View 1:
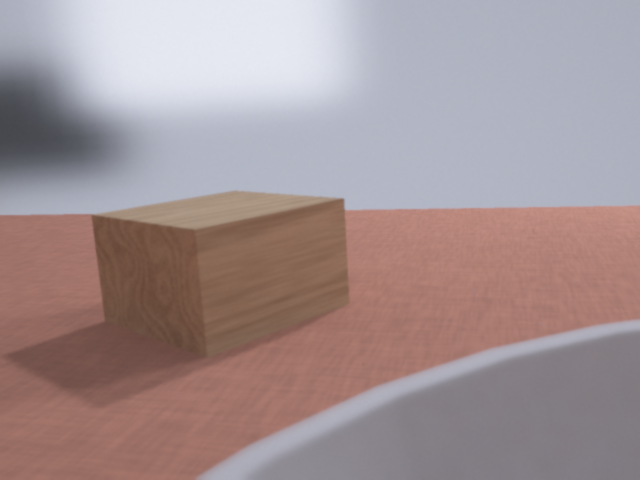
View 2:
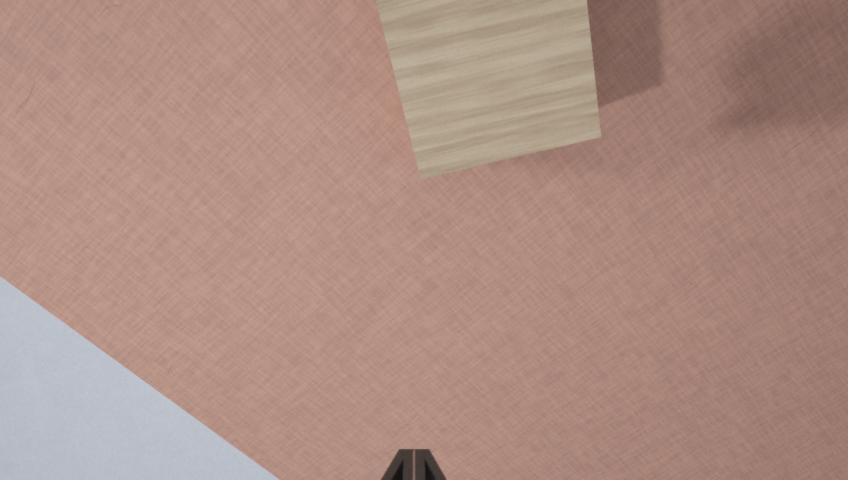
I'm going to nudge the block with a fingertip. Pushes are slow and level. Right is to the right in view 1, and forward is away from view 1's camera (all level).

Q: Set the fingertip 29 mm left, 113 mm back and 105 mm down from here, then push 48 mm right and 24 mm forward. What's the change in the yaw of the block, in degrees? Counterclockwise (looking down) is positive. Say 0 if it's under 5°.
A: 18
